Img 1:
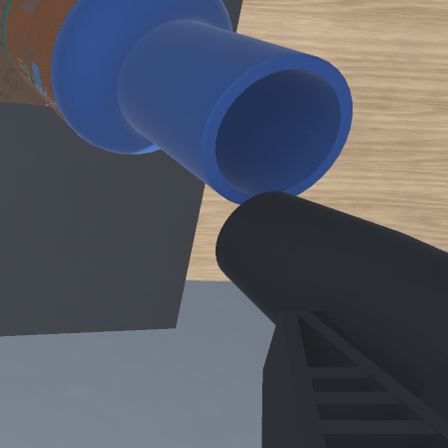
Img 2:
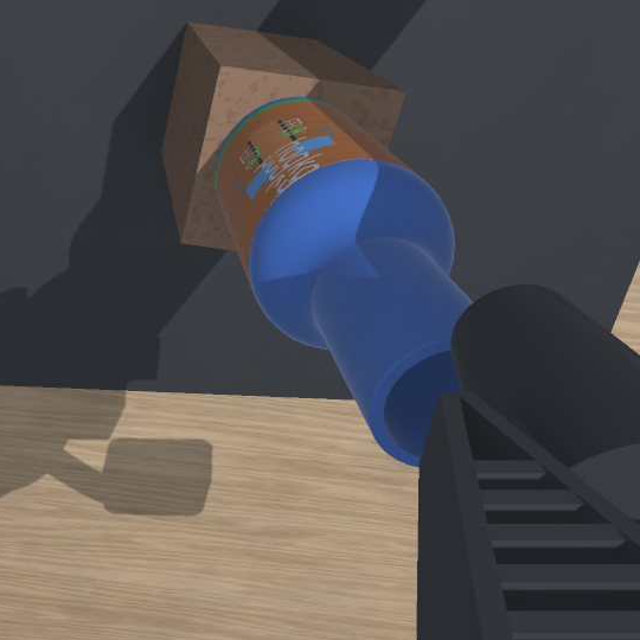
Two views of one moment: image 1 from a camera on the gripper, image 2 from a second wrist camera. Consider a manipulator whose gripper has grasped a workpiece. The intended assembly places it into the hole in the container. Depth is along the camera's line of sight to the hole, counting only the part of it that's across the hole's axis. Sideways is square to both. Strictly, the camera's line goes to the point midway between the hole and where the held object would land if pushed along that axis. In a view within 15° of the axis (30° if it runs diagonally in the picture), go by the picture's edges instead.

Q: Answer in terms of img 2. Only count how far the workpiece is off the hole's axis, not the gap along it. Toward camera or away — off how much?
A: 9.7 mm toward the camera.

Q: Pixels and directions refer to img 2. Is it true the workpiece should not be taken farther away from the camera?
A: No

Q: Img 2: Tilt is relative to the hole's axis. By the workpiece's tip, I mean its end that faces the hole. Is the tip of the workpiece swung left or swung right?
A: It's swung right.

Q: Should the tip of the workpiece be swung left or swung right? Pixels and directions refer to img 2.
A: It should be swung left.

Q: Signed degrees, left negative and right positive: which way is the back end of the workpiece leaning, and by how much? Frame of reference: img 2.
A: -5°

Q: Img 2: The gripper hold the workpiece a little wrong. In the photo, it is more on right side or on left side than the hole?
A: Right side
